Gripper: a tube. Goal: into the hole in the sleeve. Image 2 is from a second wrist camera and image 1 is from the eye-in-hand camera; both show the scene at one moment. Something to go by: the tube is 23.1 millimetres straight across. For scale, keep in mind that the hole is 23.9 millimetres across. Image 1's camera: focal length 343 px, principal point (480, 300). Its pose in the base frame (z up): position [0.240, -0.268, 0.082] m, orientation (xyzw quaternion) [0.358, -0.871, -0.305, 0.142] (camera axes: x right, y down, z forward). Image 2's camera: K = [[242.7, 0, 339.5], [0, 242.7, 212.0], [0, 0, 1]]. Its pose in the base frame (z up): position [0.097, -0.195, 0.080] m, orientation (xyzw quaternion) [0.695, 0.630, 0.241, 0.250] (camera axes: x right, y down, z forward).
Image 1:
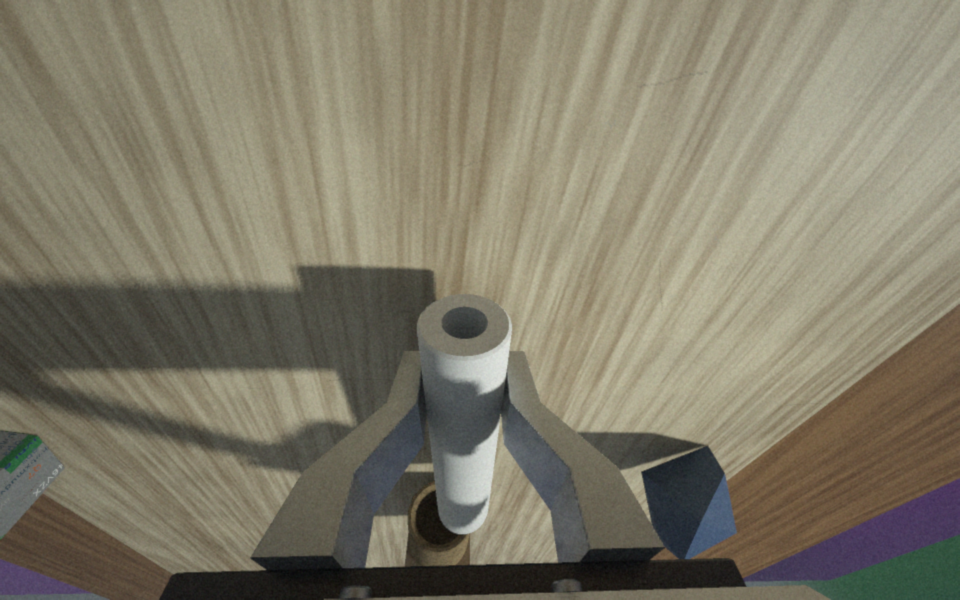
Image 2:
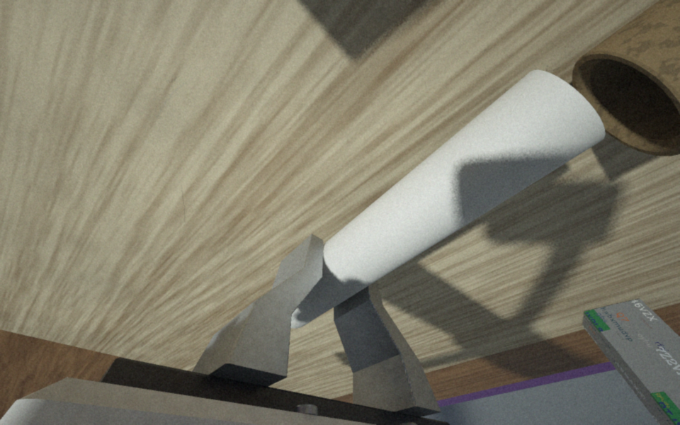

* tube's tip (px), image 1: (463, 505)
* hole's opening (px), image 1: (440, 513)
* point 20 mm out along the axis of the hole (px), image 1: (441, 496)
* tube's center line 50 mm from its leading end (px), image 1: (463, 453)
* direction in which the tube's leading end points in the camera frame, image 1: [-0.03, 0.77, 0.64]
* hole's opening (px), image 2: (620, 106)
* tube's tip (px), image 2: (562, 106)
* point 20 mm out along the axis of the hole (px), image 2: (533, 159)
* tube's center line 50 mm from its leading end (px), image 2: (402, 222)
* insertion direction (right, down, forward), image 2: [0.71, -0.54, -0.45]
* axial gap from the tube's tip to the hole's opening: 10 mm
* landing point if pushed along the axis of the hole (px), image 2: (612, 73)
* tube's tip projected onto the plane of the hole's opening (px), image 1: (461, 513)
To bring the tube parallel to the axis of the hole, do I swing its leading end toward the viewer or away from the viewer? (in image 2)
away
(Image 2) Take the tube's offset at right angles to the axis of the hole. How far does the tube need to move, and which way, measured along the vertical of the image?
8 mm toward the bottom
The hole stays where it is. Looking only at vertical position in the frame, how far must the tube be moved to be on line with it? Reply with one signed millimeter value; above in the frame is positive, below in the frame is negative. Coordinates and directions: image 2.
-8 mm
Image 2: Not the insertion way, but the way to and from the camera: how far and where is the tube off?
7 mm too close to the camera
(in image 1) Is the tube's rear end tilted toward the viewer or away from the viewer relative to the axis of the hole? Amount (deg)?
toward, 1°
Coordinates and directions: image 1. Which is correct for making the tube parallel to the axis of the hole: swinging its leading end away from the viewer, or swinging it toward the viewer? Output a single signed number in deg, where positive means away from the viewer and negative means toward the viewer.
-1
